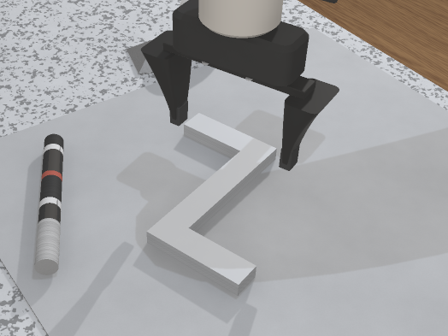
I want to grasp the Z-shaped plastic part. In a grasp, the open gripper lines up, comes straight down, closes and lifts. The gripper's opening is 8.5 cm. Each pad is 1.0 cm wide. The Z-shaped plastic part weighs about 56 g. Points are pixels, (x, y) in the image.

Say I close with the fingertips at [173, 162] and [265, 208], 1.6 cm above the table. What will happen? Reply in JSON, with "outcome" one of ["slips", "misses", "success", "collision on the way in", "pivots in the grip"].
{"outcome": "misses"}
